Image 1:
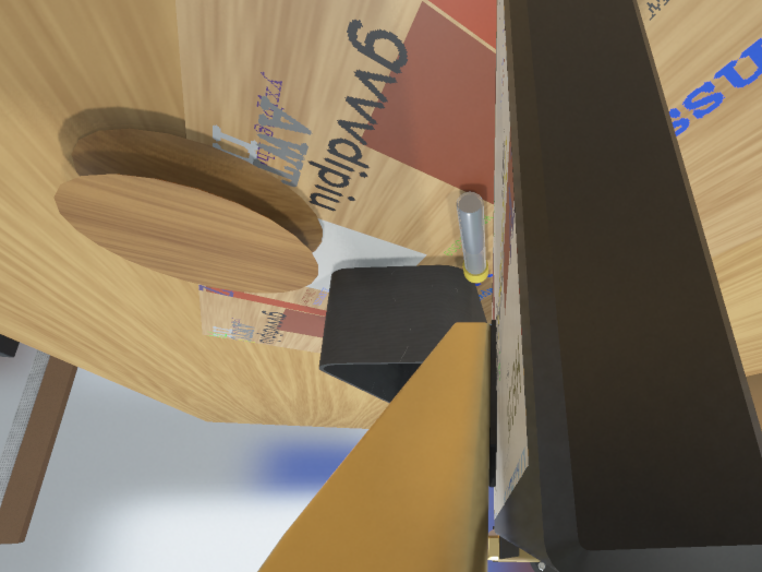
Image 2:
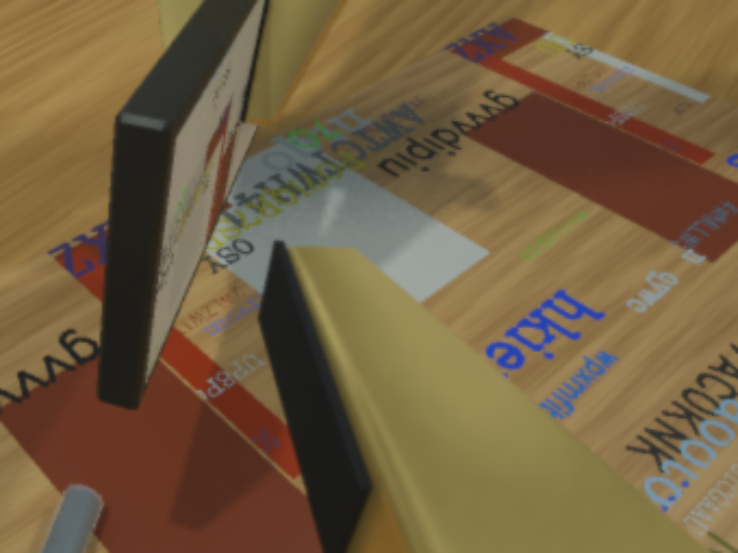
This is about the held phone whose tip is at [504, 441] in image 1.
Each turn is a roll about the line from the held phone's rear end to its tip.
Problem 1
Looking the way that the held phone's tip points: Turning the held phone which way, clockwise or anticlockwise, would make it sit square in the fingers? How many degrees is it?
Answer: 2 degrees clockwise

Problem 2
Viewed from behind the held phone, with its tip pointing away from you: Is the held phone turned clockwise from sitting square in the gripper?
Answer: no

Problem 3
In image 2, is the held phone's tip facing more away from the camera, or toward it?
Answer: toward

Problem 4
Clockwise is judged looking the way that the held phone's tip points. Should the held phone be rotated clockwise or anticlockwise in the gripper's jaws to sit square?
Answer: clockwise
